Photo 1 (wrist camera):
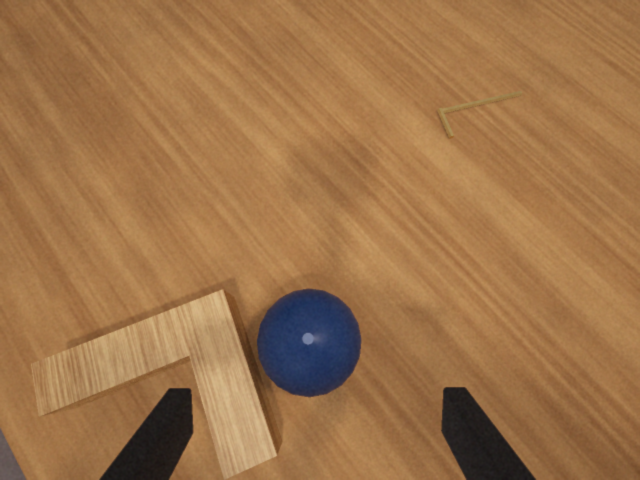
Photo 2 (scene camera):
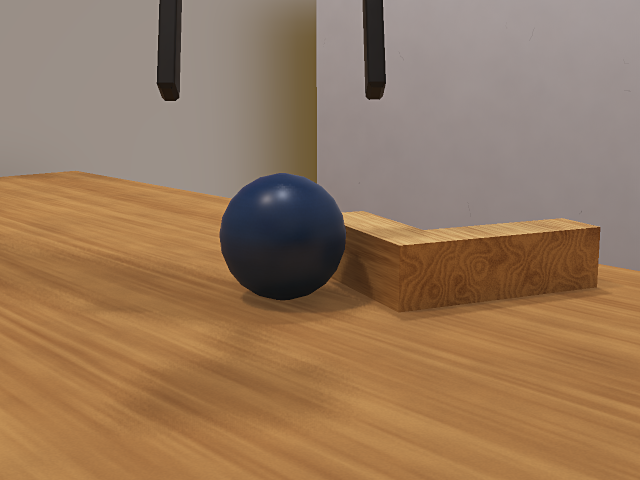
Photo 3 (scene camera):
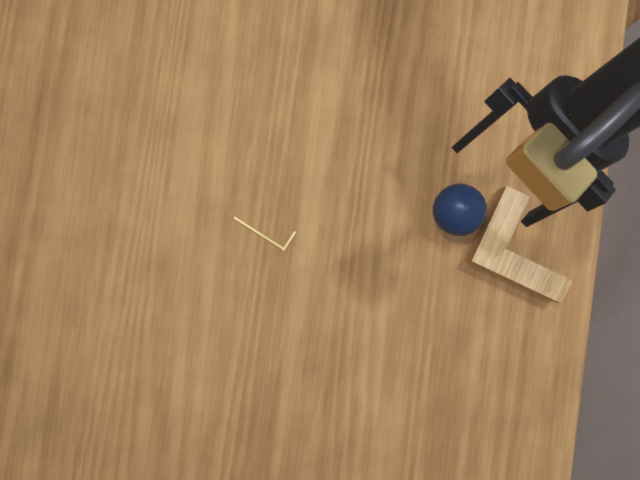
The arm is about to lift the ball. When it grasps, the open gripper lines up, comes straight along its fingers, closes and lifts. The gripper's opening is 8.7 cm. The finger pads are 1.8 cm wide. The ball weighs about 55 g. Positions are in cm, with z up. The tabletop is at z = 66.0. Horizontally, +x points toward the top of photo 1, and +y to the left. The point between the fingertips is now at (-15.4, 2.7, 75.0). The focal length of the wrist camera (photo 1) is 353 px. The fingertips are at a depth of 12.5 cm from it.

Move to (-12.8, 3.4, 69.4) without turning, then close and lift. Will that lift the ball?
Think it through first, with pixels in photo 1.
Open fingertips: (220, 339) and (385, 339)
Their height above the table: 3.4 cm
Way in: clear.
The fingers overlap it by 2.3 cm from their tips.
Width at the pads: 5.3 cm
Once gripped, the pads press on it about 10° from head-on.
Weight: about 55 g
Center of mass: (309, 340)
The pads can hold that.
Answer: Yes

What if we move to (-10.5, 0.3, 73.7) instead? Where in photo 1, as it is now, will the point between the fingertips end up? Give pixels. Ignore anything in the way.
(373, 279)

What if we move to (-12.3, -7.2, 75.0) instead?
(575, 319)

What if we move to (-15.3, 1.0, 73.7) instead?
(359, 402)
